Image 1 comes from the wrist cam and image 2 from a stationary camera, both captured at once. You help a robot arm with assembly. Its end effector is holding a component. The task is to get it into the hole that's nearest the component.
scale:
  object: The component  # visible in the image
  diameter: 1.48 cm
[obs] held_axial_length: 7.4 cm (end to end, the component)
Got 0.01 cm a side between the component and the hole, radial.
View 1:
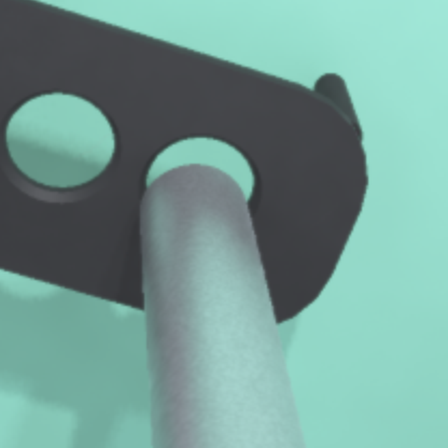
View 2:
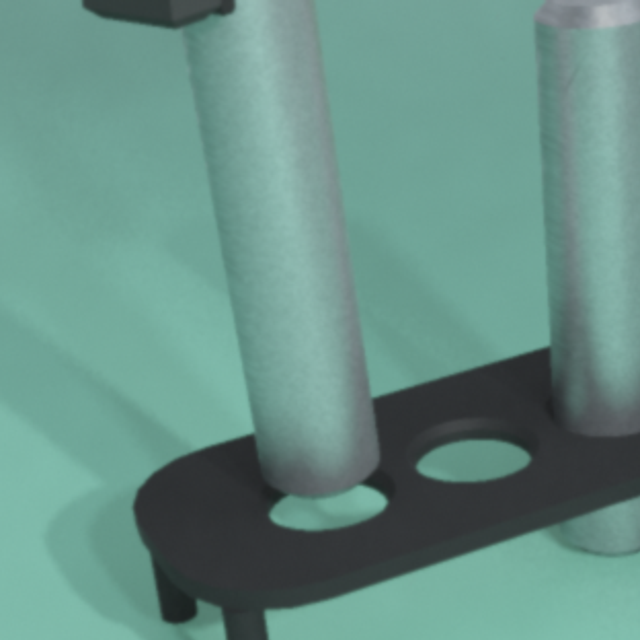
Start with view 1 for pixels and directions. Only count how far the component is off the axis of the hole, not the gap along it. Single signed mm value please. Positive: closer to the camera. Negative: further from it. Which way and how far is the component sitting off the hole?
-2
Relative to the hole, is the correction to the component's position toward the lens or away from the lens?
Toward the lens
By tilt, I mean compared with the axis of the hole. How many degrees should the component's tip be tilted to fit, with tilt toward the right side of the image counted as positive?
3°
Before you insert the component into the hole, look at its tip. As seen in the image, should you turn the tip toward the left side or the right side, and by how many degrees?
The right side, 3 degrees
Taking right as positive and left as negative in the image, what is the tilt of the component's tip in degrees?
-3°
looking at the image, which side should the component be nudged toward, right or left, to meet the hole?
right
